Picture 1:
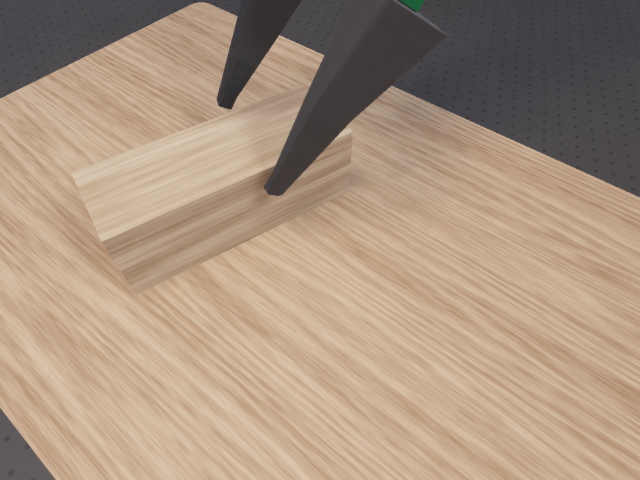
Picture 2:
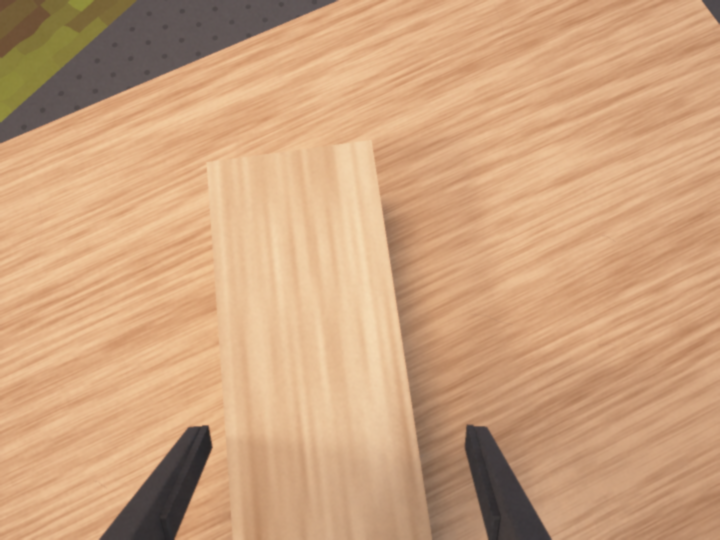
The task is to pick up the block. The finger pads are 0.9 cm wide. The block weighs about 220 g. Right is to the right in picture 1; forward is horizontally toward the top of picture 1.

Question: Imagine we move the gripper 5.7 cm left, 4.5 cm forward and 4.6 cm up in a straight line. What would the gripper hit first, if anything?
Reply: The block
